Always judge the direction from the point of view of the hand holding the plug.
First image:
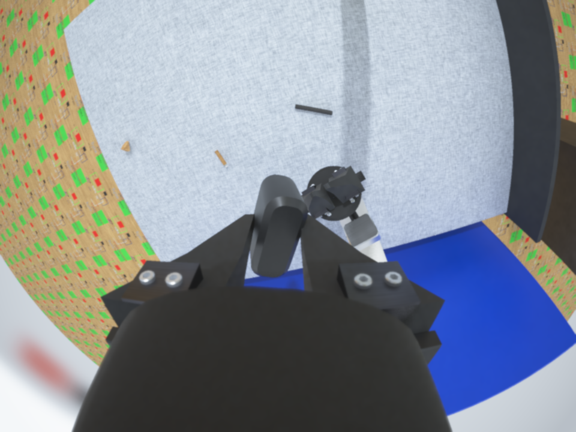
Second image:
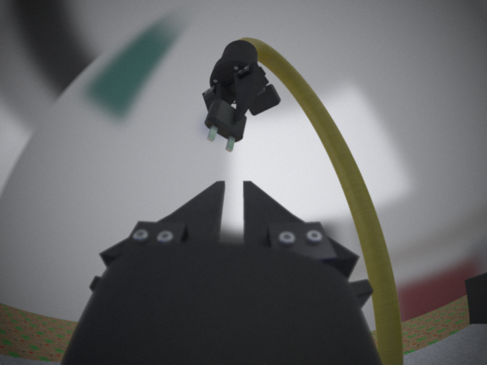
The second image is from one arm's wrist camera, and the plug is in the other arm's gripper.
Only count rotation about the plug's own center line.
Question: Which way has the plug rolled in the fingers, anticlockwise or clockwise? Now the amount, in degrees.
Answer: Clockwise, 16 degrees
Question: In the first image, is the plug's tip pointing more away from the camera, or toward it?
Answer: Away
